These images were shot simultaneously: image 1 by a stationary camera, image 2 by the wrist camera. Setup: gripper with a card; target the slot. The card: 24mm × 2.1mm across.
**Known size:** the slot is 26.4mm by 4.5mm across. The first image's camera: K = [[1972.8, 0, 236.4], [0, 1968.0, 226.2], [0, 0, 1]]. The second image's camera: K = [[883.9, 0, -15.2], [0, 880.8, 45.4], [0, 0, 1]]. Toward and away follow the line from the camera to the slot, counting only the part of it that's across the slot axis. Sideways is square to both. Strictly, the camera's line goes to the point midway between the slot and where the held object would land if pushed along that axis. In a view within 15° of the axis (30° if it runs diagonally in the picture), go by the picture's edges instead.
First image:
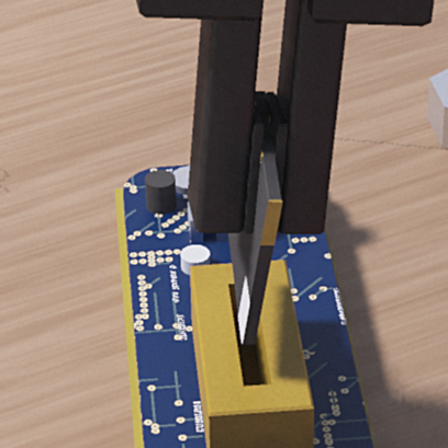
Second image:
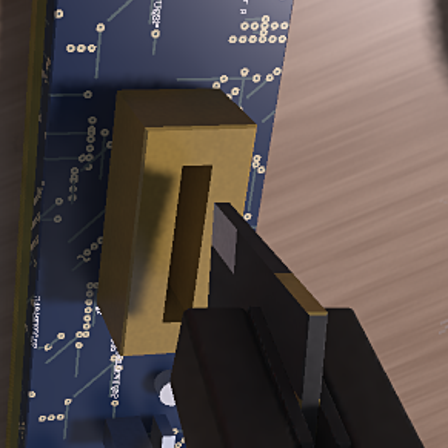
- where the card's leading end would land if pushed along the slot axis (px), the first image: (241, 329)
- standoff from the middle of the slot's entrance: 0.85 cm
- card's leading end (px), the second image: (215, 285)
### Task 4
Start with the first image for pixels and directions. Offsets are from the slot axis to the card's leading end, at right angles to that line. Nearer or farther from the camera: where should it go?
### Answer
nearer
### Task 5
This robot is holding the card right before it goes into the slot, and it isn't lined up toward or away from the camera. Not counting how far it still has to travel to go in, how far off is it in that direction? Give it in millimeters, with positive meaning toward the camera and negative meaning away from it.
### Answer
-0.8 mm
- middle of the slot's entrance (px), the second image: (186, 246)
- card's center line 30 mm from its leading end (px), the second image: (300, 411)
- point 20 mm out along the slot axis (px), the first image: (247, 233)
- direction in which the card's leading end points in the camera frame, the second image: [-0.04, -0.17, 0.98]
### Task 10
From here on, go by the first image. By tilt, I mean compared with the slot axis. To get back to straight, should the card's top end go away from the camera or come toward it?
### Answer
Away
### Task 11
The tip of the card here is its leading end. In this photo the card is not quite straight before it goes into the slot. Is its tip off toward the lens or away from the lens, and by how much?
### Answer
Away from the lens, 9°
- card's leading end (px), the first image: (241, 288)
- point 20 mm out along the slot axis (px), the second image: (244, 334)
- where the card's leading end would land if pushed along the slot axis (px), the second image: (193, 251)
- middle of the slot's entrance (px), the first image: (249, 332)
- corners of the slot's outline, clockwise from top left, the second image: (182, 166), (212, 164), (190, 321), (162, 323)
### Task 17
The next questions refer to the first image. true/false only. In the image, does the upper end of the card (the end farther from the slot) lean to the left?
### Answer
false
